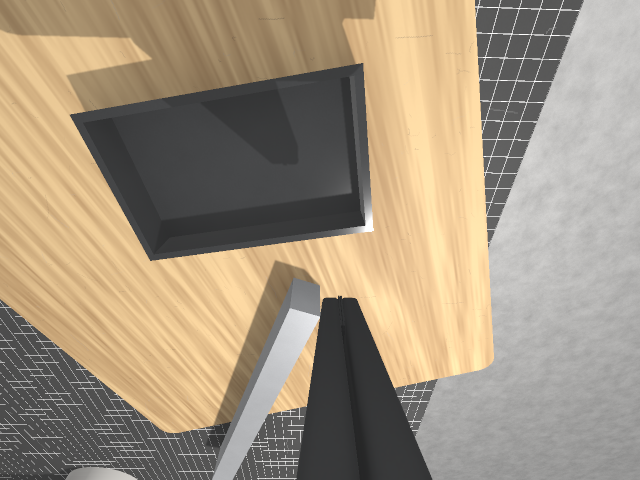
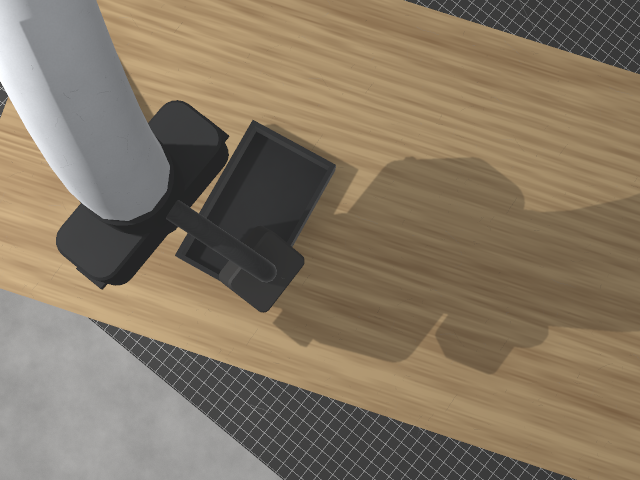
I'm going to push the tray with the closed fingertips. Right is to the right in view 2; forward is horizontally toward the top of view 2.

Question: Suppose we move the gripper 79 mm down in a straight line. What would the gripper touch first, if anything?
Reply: The tray
